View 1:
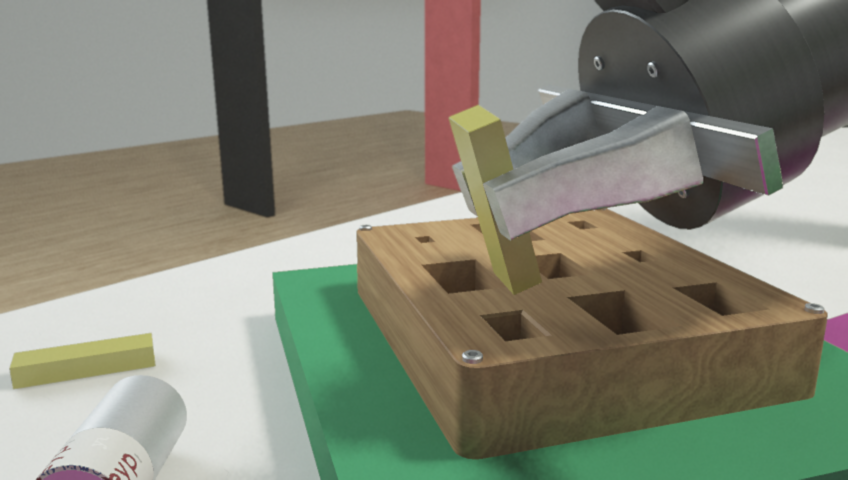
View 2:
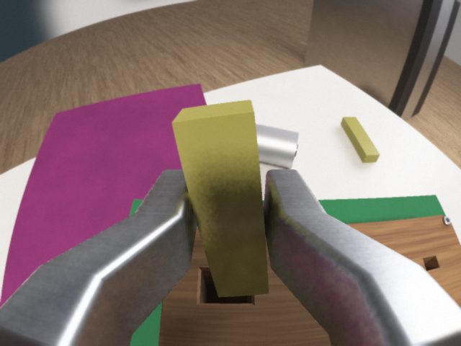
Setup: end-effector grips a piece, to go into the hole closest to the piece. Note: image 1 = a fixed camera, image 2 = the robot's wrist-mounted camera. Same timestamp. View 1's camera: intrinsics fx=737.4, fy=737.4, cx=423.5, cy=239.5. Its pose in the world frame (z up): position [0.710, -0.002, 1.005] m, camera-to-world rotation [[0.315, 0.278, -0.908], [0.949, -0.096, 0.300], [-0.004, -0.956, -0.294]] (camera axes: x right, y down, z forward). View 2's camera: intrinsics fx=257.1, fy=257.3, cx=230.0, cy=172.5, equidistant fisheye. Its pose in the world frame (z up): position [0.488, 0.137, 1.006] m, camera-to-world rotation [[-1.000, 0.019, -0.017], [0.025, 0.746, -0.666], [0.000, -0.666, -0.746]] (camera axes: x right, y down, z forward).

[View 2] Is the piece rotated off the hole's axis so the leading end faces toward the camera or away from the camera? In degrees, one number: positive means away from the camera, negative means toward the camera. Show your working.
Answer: If it were straight, the piece would be seen about 17° from end-on
It's seen about 37° from end-on
Its top leans 37 - 17 = 20° away from the camera, so its leading end points toward the camera
So: -20
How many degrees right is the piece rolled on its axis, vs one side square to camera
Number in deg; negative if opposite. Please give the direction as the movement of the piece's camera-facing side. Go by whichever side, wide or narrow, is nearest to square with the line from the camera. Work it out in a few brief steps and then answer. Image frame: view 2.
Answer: Across its leading end, its midline runs from x=219, y=285 to x=267, y=281
Square to the camera, that would run from x=219, y=287 to x=267, y=279
So it's rolled about 7° left
So: -7
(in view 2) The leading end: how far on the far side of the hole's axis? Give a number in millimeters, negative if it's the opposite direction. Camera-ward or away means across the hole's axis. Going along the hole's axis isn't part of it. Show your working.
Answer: View 2: leading end at x=243, y=283, hole at x=225, y=286
View 1: leading end at x=517, y=277, hole at x=514, y=324
Let g be the gap along the axis, d the offset away from view 2's camera, and s the offset to the right in view 2
s ≈ 6.9 mm
In view 2 it looks 0.4 mm out along the axis: 0.29 g + 0.95 d - 0.1 s = 0.4
In view 1 it looks 16.9 mm out along the axis: 0.92 g - 0.15 d + 0.37 s = 16.9
Solving: g = 15.0 mm, d = -3.4 mm
So: -3.4
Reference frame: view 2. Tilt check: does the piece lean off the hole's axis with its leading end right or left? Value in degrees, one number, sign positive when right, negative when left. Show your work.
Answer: Leading end at x=243, y=283
50 mm back along its center line: x=222, y=162
If it were straight, that would be at x=254, y=210
The difference has a component of 32.9 px left
At about 4.44 px/mm, that's 32.9 / 4.44 = 7.4 mm
Its top leans asin(7.4 / 50) = 9° that way, so its leading end points right
So: 9
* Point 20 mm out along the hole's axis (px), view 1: x=516, y=272
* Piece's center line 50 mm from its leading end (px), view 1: x=484, y=156
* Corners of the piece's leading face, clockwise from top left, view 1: x=494, y=273, x=520, y=261, x=542, y=282, x=514, y=295
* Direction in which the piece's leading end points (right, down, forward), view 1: [0.28, 0.83, 0.49]
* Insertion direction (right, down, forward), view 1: [0.00, 0.96, 0.29]
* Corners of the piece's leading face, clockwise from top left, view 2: x=220, y=273, x=266, y=270, x=268, y=294, x=218, y=297
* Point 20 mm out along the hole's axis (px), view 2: x=224, y=270
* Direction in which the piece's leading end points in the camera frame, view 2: [0.13, 0.87, 0.48]
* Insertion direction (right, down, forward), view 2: [0.00, 0.67, 0.75]
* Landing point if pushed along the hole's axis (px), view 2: x=241, y=294
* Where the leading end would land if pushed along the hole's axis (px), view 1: x=516, y=316
